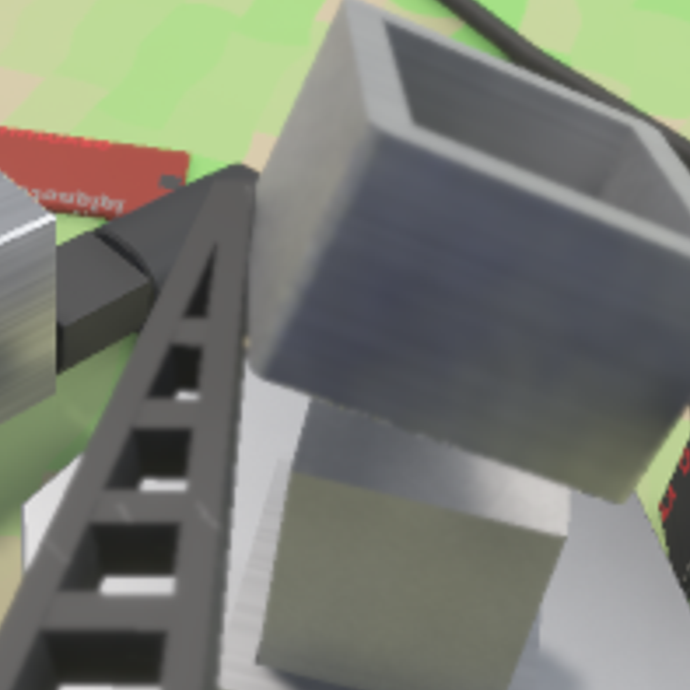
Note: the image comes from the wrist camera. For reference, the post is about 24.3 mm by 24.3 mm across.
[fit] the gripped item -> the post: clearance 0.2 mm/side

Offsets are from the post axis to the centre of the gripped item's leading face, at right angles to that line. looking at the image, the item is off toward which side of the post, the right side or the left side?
the left side
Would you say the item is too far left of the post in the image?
Yes
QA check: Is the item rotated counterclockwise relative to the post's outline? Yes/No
Yes
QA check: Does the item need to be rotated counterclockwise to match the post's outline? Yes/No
No
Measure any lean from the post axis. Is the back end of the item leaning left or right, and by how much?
Right, 13.1°
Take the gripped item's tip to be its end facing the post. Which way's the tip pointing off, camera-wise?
Toward the camera.
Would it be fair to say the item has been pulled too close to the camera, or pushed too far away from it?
pulled
